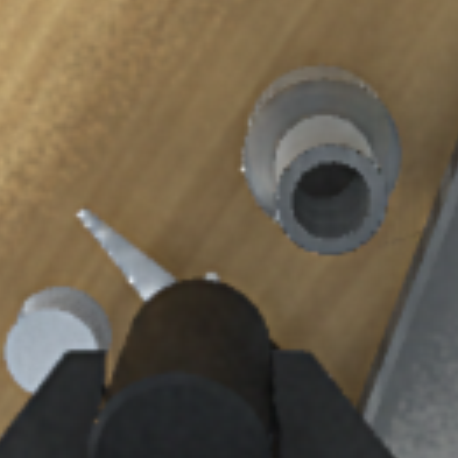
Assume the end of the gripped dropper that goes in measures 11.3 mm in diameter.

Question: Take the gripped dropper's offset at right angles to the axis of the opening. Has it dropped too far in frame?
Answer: Yes

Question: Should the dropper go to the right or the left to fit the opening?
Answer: It should go to the right.

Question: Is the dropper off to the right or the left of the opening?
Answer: It's off to the left.
